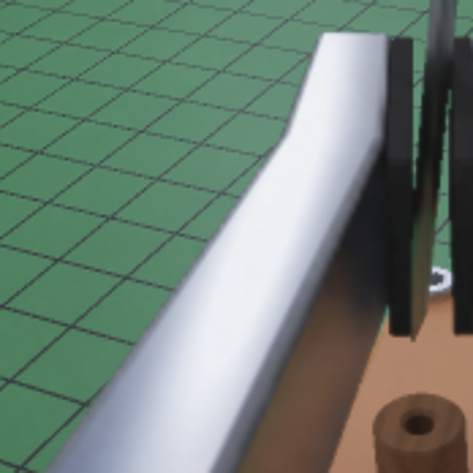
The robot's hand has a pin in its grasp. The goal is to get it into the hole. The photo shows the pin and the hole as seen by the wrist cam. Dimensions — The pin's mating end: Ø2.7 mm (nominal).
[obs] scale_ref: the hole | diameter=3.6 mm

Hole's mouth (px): (419, 421)
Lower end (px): (412, 341)
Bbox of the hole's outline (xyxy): [403, 411, 434, 432]
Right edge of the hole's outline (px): (434, 420)
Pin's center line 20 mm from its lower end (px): (427, 186)
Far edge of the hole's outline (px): (418, 411)
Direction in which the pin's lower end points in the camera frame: [-0.08, 0.89, 0.44]
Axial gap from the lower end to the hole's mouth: 11.2 mm
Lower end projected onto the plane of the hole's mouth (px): (418, 418)
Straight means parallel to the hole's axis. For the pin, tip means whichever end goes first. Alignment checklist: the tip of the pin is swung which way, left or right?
left
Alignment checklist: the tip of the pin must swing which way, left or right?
right
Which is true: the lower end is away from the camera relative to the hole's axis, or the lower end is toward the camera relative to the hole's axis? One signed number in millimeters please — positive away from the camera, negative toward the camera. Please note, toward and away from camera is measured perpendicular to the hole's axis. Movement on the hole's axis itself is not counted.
+0.5
